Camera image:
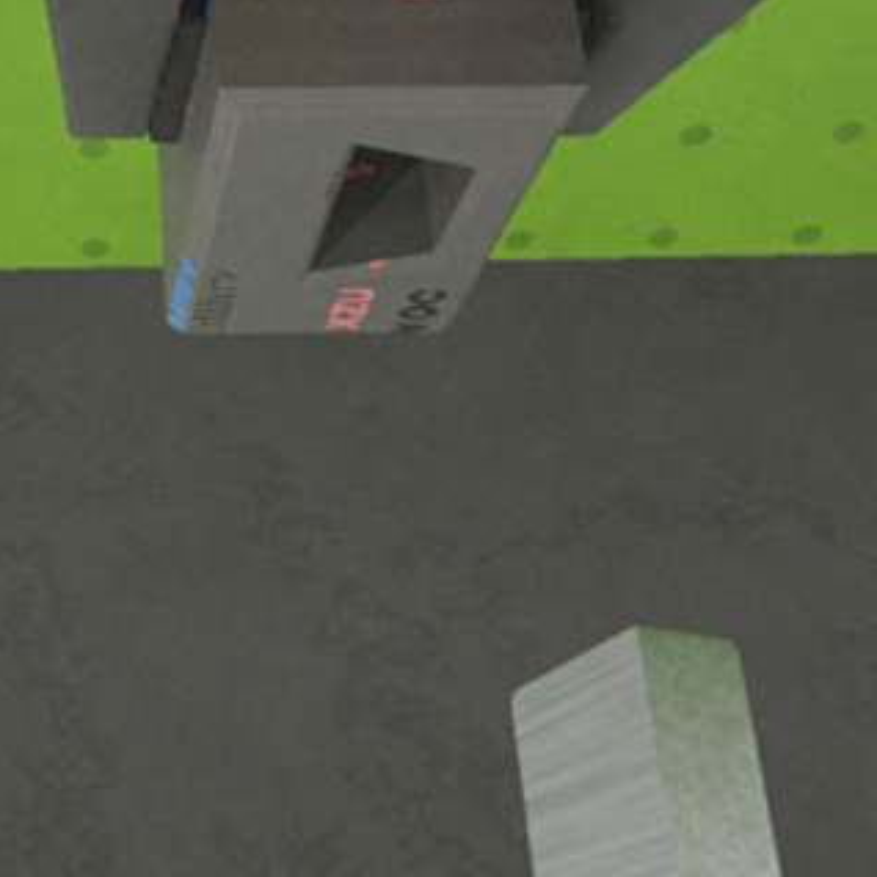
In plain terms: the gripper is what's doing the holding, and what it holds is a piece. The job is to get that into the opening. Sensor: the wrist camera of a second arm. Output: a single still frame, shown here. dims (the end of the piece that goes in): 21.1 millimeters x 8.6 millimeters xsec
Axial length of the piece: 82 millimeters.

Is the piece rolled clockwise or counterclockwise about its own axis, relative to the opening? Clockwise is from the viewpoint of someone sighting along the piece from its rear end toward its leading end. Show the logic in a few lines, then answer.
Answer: Across its leading end, its midline runs from (571,660) to (683,663)
Matched to the opening, that would run from (568,662) to (686,661)
So it's rolled about 7° clockwise
Answer: Clockwise
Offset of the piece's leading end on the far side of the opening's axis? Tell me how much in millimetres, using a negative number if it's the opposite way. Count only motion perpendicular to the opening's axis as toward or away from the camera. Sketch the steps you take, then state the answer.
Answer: Leading end at (627,661), opening at (394,221)
Gap along the axis ≈ 29.1 mm
Pushed straight in, it lands at (565,278)
Its miss has a component of 77.0 px away from the camera
Scale that way ≈ 5.45 px/mm
Offset = 77.0 / 5.45 = 14.1 mm
Answer: 14.1
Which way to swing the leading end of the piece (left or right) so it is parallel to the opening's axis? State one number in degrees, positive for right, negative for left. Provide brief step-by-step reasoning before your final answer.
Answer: Leading end at (627,661)
10 mm back along its center line: (651,812)
If it were straight, that would be at (652,812)
The difference has a component of 0.1 px left
At about 15.71 px/mm, that's 0.1 / 15.71 = 0.0 mm
Its rear end leans asin(0.0 / 10) = 0° that way
Answer: 0
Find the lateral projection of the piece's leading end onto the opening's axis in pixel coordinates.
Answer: (442,628)
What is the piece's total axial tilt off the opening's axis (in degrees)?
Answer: 0
